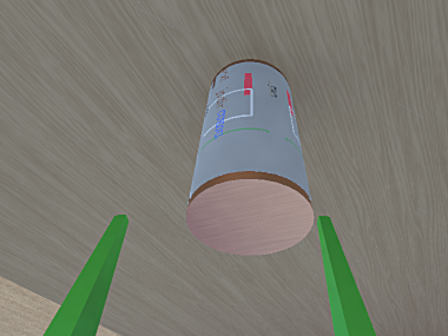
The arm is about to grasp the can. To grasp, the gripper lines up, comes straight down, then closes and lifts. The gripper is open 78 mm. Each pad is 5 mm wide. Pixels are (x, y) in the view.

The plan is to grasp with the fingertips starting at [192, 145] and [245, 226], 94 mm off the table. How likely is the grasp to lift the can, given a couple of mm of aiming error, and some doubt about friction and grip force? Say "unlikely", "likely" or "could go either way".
could go either way
